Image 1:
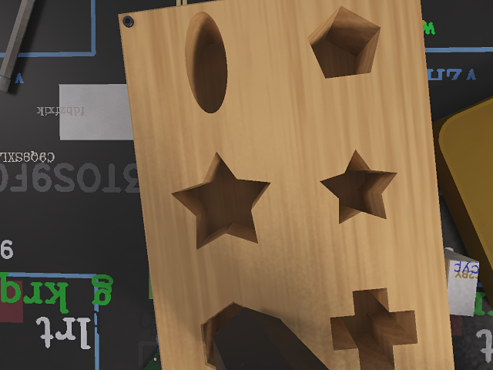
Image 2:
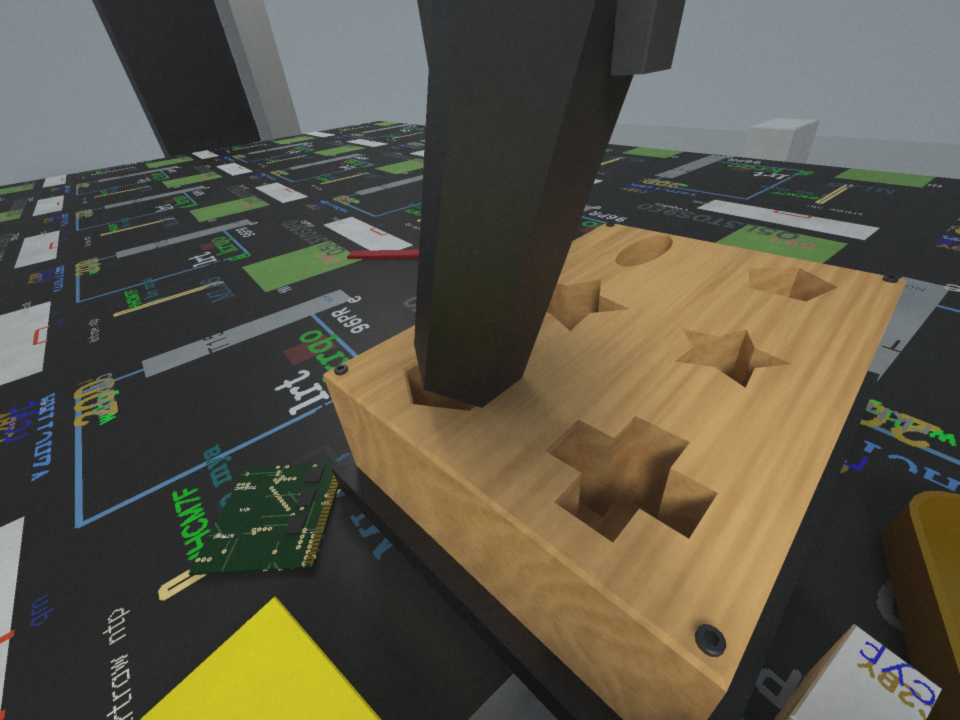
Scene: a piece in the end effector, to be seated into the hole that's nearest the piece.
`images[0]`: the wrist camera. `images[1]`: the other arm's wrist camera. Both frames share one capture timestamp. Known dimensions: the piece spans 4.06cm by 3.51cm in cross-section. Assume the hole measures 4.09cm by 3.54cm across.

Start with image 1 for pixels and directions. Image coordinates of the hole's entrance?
(238, 342)

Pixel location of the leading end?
(248, 345)

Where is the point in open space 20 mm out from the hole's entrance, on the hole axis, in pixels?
(235, 364)

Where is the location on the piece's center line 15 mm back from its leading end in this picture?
(258, 361)

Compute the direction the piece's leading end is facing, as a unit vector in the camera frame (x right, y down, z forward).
[-0.28, -0.01, 0.96]

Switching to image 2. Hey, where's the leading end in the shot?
(467, 363)

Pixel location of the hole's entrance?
(455, 374)

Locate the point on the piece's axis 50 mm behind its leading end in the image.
(490, 246)

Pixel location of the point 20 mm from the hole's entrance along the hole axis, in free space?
(449, 328)

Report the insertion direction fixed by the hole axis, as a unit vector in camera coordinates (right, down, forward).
[0.08, 0.81, 0.58]

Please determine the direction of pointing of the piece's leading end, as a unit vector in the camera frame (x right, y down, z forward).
[-0.15, 0.64, 0.75]

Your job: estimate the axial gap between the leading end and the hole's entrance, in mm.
6.9 mm

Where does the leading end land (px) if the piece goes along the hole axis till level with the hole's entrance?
(468, 378)

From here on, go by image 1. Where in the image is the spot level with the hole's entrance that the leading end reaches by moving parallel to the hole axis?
(248, 338)

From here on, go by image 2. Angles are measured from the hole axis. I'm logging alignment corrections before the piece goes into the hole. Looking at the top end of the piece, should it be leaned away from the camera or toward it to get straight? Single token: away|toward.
away

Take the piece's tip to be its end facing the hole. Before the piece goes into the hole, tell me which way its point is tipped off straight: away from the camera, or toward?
Away

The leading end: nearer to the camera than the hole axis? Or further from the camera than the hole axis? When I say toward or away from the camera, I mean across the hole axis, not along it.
nearer

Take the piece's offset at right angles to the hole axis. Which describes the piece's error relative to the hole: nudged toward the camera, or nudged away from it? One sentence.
It's nudged toward the camera.

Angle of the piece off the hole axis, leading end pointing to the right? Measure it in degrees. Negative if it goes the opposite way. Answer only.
-11

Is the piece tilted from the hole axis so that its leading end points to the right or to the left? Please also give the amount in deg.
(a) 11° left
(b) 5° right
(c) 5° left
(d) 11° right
a

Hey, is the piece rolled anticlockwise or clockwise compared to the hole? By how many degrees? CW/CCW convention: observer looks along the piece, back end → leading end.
0°
